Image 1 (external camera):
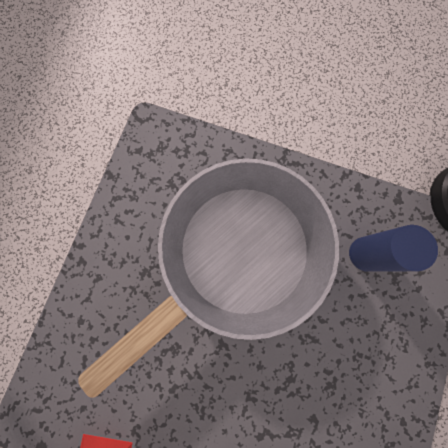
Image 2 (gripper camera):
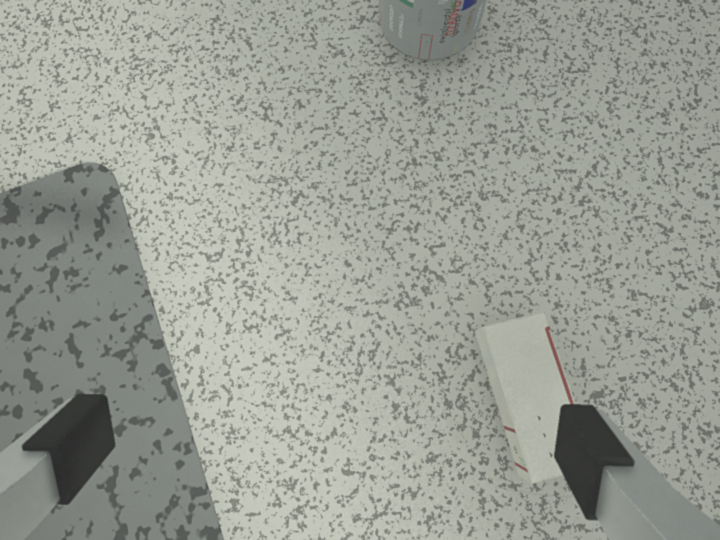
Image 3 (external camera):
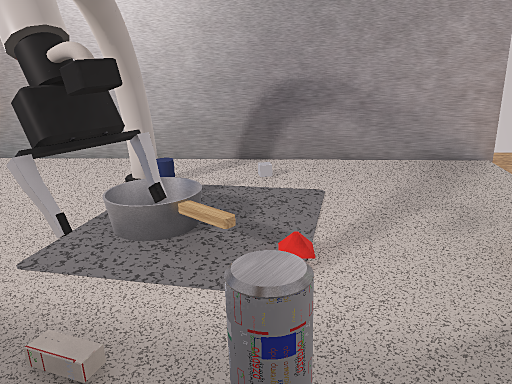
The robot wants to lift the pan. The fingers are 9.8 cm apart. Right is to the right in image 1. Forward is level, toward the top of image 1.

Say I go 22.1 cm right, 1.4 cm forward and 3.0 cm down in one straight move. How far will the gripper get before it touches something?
All the way
